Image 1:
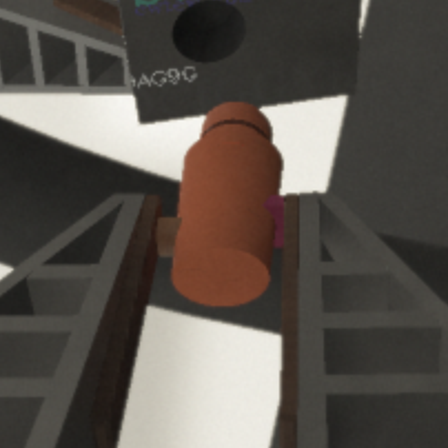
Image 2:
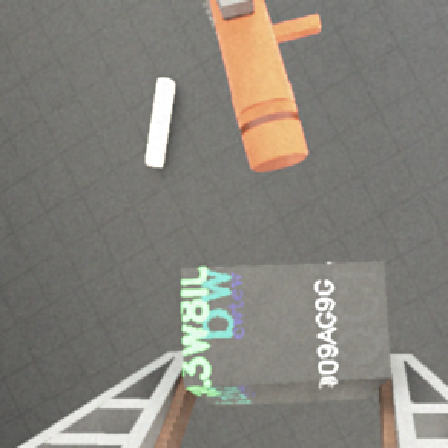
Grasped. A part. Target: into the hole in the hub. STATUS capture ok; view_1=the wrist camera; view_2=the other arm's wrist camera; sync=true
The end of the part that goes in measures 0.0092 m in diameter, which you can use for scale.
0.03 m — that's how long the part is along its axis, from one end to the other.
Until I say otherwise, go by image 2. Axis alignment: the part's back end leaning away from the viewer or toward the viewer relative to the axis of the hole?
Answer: toward

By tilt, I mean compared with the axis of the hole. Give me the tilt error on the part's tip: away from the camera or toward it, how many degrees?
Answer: Away from the camera, 13°

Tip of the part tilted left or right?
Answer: Right

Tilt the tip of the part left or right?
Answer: Left

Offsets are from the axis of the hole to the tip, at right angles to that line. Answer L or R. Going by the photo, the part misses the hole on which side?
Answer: R

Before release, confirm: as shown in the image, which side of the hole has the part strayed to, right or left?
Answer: Right
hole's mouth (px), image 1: [209, 32]
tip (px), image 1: [237, 132]
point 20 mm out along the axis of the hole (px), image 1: [235, 124]
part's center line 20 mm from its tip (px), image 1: [227, 220]
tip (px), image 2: [280, 162]
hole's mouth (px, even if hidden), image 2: [275, 287]
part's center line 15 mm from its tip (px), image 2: [253, 65]
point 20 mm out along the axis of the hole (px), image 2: [270, 162]
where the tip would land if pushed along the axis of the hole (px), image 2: [285, 287]
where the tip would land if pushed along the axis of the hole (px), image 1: [210, 40]
